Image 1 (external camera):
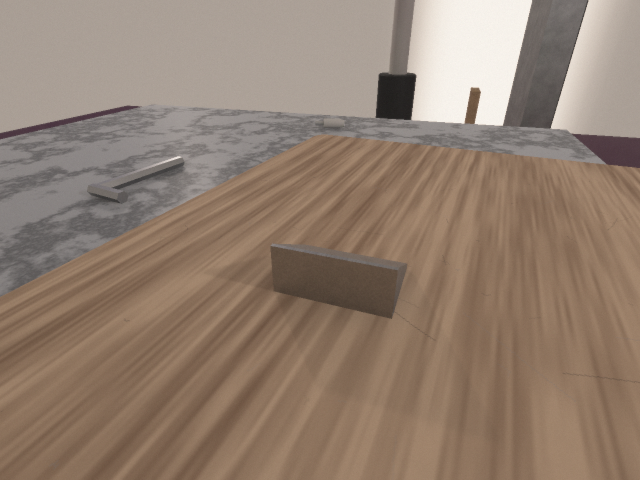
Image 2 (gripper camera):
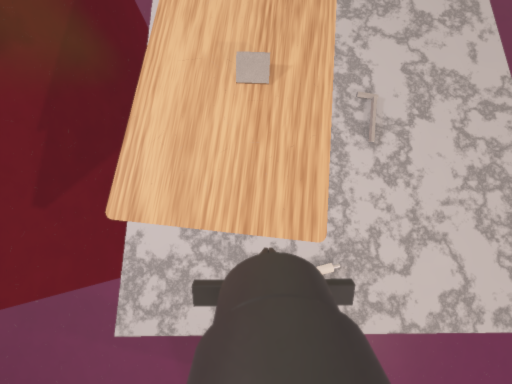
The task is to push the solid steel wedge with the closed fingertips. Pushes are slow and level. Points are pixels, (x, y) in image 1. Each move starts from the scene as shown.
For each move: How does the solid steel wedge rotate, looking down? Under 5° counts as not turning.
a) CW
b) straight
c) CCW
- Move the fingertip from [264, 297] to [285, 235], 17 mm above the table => a
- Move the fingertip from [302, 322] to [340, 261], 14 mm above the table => b
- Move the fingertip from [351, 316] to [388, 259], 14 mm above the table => c
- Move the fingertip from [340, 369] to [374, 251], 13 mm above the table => c
